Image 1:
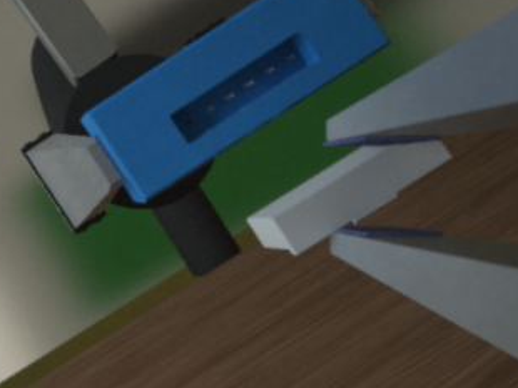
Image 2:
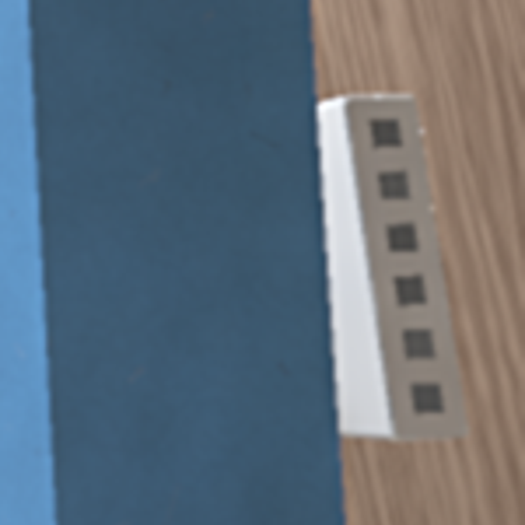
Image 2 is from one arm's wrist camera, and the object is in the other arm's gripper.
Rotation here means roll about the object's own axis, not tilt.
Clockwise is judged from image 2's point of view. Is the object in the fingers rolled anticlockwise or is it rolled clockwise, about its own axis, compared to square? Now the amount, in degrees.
31.2° clockwise

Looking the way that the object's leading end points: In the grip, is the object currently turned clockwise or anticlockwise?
Anticlockwise

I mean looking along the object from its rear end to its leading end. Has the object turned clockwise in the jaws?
No

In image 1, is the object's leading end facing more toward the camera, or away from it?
Away

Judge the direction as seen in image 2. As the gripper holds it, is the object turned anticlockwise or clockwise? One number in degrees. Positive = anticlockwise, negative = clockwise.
-31.2
